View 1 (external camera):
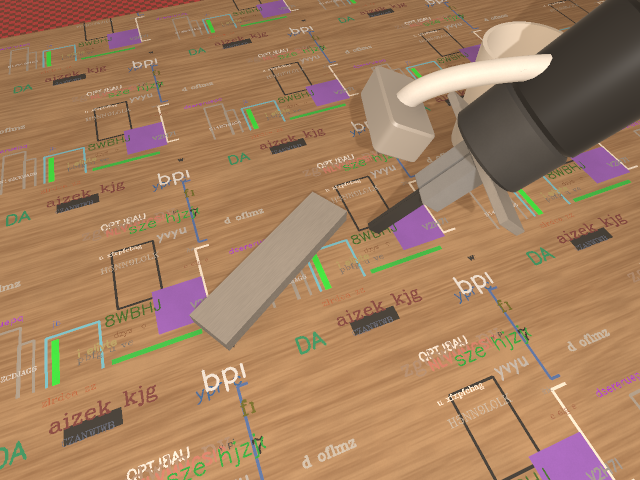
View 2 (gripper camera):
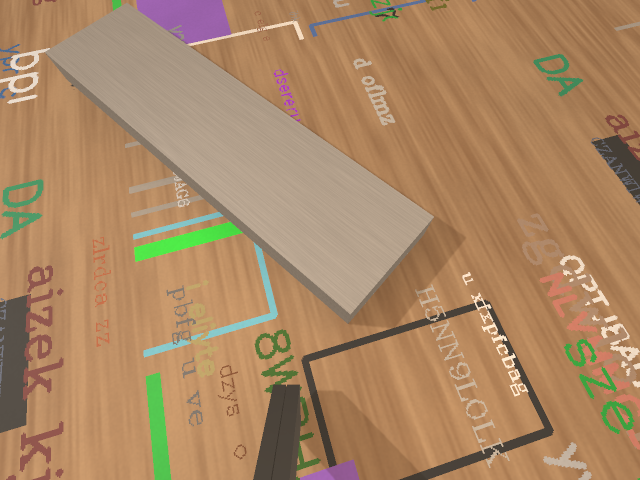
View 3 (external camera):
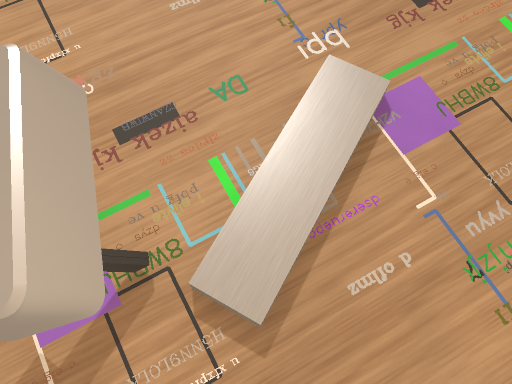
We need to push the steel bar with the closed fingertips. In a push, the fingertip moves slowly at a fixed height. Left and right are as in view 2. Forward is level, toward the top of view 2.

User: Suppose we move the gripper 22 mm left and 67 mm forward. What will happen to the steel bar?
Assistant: It slides, and turns counterclockwise by about 10° (seen from above).
